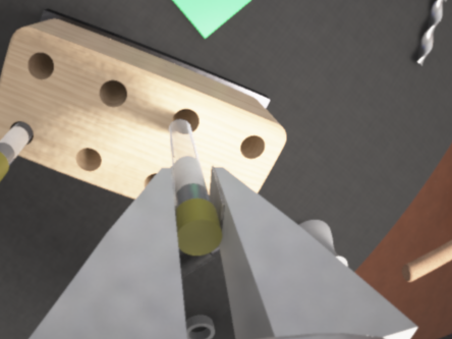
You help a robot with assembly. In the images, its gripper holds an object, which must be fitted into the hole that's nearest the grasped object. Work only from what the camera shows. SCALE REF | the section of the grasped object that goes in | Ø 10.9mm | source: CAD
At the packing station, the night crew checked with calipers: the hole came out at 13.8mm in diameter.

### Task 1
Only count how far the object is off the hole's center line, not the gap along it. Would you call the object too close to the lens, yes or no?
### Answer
No
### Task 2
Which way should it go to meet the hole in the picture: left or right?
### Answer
Right
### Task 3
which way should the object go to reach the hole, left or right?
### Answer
right
